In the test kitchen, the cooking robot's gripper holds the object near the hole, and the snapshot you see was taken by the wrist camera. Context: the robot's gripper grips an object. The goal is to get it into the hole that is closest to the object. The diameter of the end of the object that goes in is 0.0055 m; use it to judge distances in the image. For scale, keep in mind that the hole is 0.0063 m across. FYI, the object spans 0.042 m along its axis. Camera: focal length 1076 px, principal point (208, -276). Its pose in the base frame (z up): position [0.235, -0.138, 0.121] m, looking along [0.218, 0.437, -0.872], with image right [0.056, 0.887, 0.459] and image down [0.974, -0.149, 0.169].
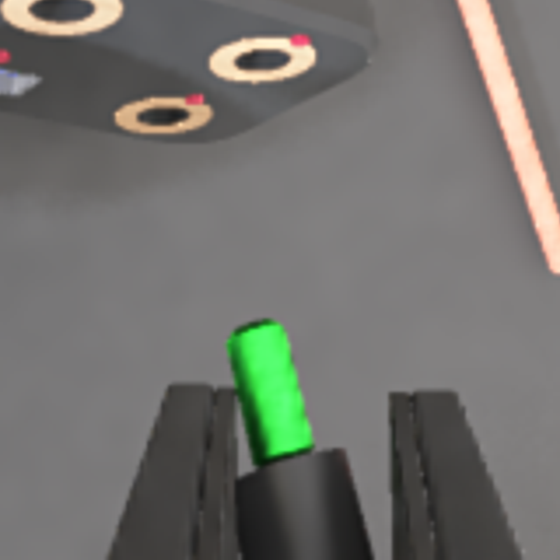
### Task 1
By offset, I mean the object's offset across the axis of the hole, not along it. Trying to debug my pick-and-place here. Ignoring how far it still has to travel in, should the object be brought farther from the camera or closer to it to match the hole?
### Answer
Closer
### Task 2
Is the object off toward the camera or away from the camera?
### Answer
away from the camera
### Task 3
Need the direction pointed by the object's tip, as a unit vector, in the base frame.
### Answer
[-0.59, 0.18, -0.79]
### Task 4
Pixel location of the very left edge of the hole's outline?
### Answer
(232, 62)
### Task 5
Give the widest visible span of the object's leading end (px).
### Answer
42 px
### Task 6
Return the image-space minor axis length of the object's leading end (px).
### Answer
9 px
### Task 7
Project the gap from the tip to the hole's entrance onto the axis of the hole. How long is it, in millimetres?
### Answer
24.0 mm
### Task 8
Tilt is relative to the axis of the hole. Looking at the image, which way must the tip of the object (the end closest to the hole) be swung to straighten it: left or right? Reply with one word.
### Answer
right
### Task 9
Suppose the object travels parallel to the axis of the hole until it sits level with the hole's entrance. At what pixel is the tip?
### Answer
(234, 71)
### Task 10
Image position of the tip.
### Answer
(252, 326)
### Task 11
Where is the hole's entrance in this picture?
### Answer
(262, 60)
